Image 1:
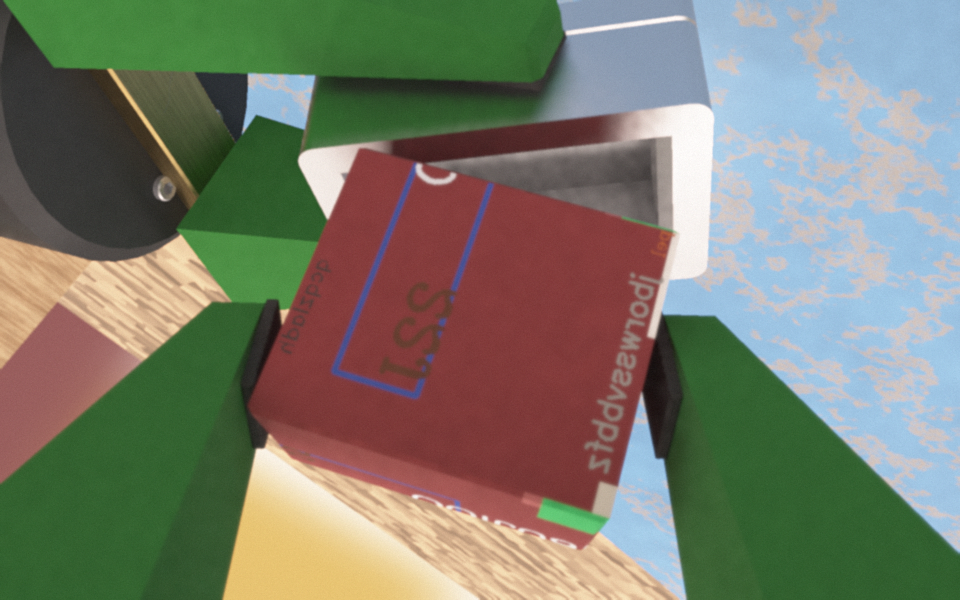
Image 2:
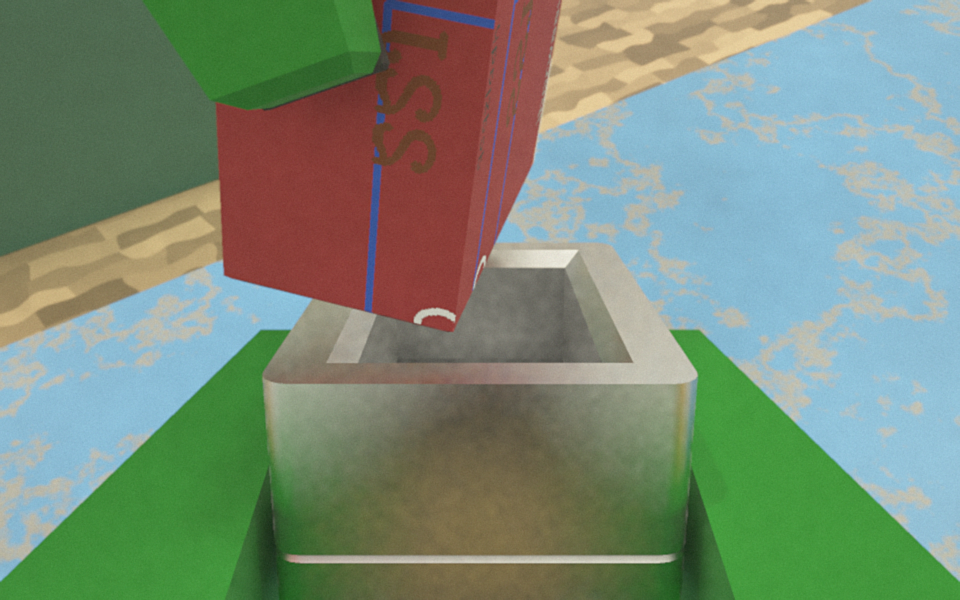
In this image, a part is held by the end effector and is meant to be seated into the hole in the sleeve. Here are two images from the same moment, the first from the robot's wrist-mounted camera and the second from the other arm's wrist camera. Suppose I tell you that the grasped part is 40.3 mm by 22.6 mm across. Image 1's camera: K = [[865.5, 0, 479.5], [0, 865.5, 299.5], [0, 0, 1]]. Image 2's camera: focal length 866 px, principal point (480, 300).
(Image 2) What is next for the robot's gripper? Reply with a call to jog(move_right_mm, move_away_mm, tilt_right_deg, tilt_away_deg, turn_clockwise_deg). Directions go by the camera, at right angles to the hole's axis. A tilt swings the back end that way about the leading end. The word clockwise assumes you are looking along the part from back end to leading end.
jog(8.6, -1.4, -6, 18, -13)
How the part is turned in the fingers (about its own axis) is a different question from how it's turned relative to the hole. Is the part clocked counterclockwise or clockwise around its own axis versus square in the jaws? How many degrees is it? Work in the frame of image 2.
counterclockwise, 2°
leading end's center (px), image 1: (514, 229)
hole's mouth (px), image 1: (516, 219)
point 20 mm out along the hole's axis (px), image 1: (516, 335)
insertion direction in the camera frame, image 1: [0.03, -0.83, 0.56]
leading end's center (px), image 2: (402, 214)
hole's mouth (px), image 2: (480, 294)
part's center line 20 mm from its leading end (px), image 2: (417, 37)
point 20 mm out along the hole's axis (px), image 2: (480, 115)
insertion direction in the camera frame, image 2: [0.00, 0.96, 0.28]
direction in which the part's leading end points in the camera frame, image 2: [-0.12, 0.82, 0.55]
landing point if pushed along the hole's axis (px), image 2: (404, 291)
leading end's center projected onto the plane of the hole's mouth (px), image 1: (514, 179)
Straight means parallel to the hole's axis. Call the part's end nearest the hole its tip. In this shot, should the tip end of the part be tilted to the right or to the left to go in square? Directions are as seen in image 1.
It should be tilted to the left.
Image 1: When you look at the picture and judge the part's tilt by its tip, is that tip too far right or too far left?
The tip is too far right.
